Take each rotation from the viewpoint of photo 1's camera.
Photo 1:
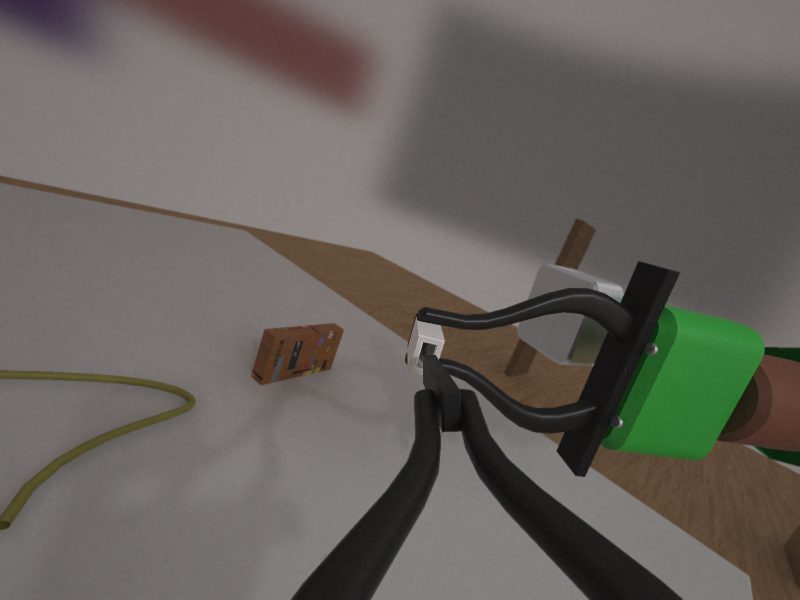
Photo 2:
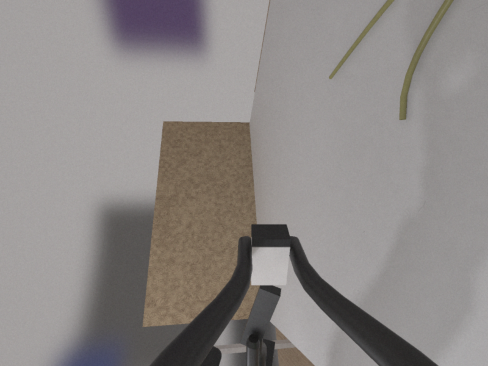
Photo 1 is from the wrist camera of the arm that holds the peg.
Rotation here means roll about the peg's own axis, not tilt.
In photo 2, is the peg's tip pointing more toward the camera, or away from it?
Toward
